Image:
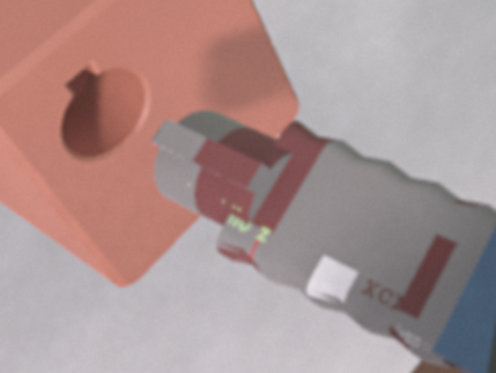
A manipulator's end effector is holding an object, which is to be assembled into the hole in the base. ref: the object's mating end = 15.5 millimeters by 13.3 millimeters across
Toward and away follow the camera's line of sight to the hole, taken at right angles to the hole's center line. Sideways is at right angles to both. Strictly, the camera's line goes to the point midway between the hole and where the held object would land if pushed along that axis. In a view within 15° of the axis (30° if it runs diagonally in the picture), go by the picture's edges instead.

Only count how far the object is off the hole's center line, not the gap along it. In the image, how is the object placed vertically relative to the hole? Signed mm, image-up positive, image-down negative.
+1 mm
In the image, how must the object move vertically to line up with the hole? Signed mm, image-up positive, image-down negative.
-1 mm
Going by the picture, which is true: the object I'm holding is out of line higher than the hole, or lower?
higher
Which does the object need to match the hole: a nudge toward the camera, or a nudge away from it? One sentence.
It needs a nudge toward the camera.
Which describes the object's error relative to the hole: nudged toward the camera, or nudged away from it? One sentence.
It's nudged away from the camera.
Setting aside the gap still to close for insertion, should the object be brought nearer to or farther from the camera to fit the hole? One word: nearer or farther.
nearer
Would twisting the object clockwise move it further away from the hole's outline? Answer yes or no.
No
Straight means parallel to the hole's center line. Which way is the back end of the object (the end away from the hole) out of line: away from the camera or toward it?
Away from the camera
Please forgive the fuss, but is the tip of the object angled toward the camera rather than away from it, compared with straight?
Yes
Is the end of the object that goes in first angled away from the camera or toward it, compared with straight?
toward
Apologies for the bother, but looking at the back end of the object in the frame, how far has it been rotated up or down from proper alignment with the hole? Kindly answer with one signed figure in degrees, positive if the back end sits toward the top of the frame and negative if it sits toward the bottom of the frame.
+4°
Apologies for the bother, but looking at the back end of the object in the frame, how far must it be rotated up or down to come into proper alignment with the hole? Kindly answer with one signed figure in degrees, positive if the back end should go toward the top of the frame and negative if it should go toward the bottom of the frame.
-4°
